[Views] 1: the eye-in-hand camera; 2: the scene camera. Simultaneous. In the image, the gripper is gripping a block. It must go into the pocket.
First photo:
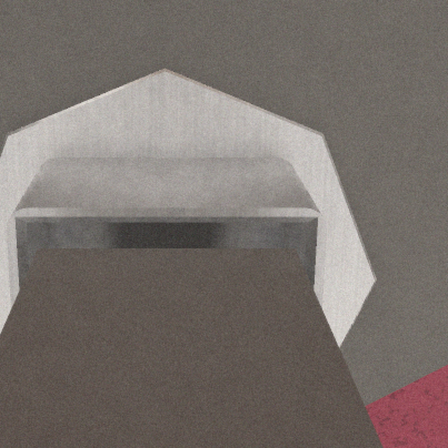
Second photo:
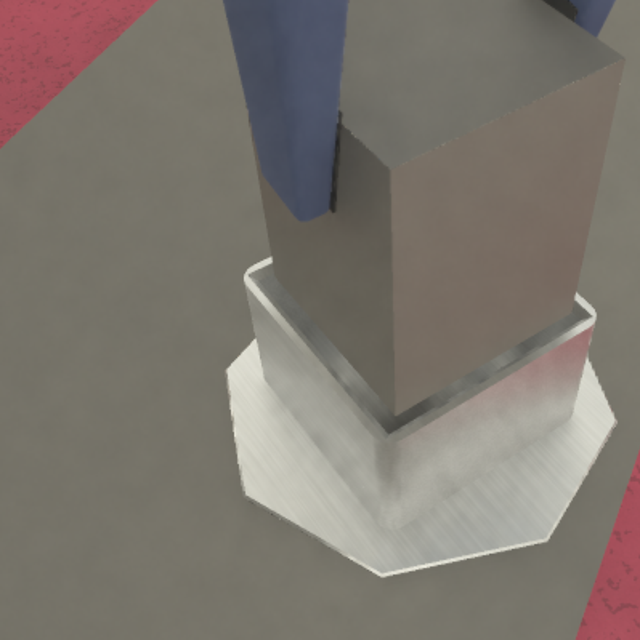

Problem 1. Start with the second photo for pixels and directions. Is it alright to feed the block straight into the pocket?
Yes. It's lined up and straight, so push it straight in.
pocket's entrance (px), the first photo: (166, 352)
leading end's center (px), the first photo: (166, 362)
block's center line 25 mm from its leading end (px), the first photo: (166, 426)
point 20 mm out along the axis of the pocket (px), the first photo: (166, 400)
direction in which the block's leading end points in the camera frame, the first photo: [0.00, -0.28, 0.96]
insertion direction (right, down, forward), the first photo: [0.00, -0.28, 0.96]
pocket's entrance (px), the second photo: (417, 295)
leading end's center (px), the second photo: (420, 294)
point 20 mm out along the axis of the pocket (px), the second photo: (417, 241)
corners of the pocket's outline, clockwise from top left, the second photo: (257, 275), (440, 185), (582, 315), (388, 430)
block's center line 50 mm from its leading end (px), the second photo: (423, 143)
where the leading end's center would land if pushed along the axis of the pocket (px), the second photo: (420, 299)
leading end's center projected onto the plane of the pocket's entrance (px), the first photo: (166, 359)
